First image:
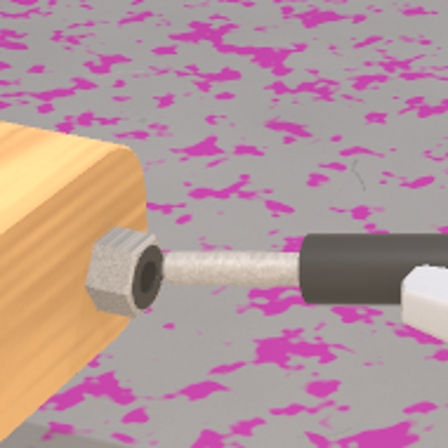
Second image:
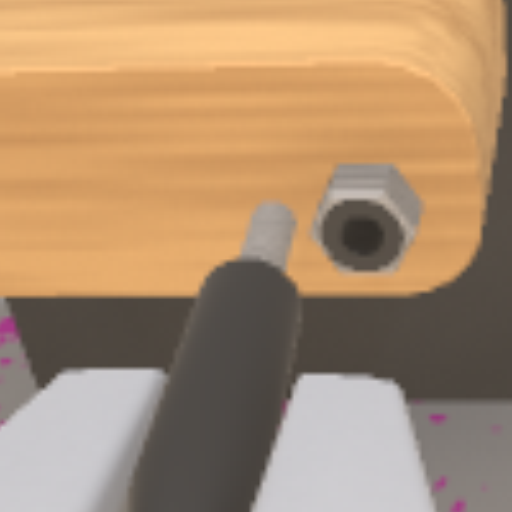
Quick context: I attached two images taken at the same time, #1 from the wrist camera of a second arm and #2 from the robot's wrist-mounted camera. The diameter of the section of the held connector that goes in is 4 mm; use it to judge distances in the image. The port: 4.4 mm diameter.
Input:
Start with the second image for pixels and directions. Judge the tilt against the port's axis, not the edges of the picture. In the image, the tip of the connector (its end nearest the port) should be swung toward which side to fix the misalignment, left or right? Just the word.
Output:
right

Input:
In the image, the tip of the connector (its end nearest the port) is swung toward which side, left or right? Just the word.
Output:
left

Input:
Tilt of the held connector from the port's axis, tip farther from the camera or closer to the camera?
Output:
Farther
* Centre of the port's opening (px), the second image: [361, 236]
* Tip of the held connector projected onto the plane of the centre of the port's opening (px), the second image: [287, 186]
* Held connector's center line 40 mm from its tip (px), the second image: [209, 454]
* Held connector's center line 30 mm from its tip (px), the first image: [409, 269]
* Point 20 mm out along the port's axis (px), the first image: [296, 309]
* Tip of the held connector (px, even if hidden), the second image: [274, 219]
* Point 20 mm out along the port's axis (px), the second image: [326, 361]

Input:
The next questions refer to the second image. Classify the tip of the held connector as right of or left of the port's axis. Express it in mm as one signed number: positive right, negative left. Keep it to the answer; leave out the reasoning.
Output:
-8.1

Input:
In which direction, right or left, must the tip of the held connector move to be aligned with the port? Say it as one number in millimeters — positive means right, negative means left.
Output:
8.1
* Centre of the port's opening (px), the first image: [148, 277]
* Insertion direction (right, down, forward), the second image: [0.10, -0.66, 0.74]

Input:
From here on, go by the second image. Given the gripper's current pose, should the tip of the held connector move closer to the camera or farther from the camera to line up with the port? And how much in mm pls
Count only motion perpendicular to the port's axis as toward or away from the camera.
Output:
Farther, 2.4 mm

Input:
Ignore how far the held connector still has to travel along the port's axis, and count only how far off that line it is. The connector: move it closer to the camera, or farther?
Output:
Farther
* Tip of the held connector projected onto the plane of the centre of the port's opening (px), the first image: [120, 258]
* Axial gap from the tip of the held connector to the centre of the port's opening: 6.0 mm
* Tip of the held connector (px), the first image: [166, 268]

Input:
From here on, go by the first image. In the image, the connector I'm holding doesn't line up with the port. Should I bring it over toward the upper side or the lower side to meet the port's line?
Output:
lower

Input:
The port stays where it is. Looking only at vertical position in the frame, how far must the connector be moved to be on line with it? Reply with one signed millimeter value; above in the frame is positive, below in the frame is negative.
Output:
-1.5 mm

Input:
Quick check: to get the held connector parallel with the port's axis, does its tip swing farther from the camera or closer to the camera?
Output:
Farther

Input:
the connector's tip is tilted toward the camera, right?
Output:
yes
